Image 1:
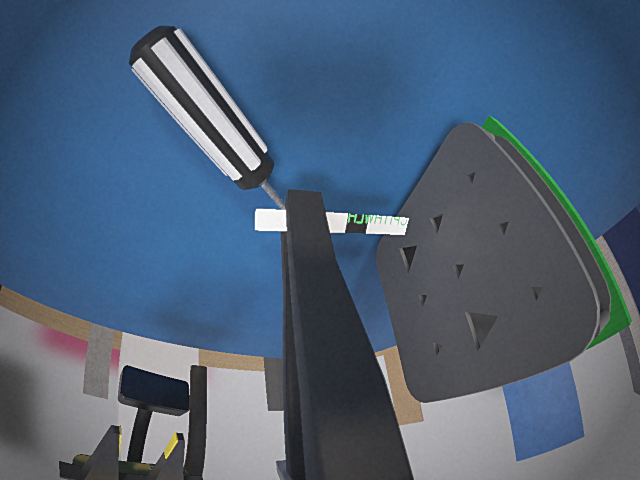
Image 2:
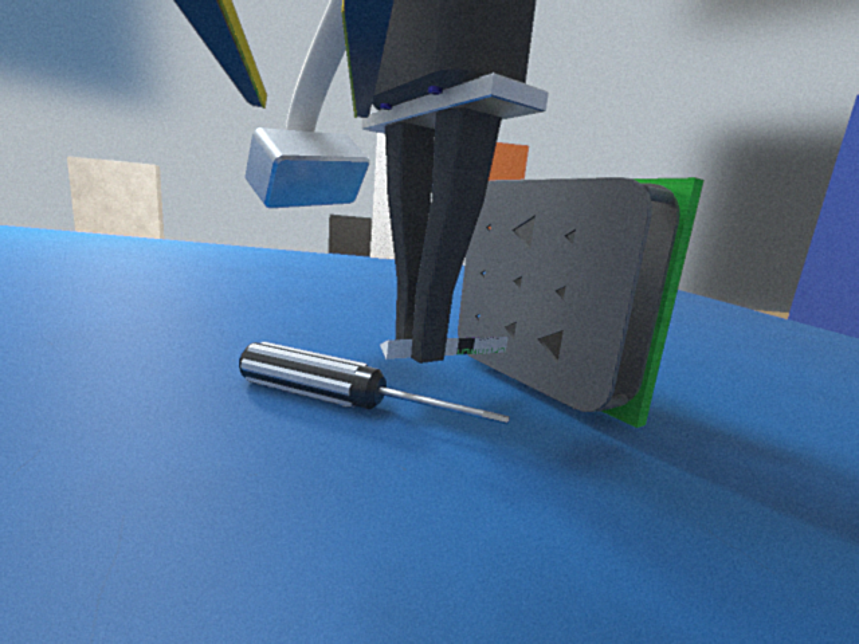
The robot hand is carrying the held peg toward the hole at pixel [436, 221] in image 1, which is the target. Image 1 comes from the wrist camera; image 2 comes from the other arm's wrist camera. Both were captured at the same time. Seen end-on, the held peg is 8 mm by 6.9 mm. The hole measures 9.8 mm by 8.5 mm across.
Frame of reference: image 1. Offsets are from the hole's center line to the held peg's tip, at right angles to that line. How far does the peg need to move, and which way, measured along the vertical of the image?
2.5 mm toward the top

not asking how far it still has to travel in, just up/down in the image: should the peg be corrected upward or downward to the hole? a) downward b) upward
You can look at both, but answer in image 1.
b

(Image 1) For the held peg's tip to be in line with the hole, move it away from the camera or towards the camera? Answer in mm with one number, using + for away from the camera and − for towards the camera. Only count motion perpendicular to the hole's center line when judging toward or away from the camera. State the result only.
-8.6

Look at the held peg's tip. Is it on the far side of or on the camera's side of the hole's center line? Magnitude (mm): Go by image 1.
8.6 mm to the far side

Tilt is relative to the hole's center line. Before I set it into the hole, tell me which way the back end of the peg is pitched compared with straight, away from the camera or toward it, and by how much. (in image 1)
Toward the camera by 2.9°

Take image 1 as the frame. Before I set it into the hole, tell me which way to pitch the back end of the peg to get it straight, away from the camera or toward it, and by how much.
Away from the camera by 2.9°
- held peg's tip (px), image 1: (403, 224)
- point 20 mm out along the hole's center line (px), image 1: (400, 218)
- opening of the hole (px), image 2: (511, 329)
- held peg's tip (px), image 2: (503, 343)
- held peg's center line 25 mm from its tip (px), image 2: (462, 344)
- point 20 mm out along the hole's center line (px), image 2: (481, 332)
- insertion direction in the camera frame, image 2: [0.83, -0.07, 0.55]
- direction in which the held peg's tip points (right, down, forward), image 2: [0.84, -0.02, 0.54]
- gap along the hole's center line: 12.1 mm
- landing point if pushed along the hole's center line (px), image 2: (521, 341)
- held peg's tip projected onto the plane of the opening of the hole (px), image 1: (424, 226)

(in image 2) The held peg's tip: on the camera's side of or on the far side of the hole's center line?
camera's side

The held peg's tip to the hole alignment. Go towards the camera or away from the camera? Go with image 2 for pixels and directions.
away

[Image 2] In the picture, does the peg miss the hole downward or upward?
It misses downward in the picture.

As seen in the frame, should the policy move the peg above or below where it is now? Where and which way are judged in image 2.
Above
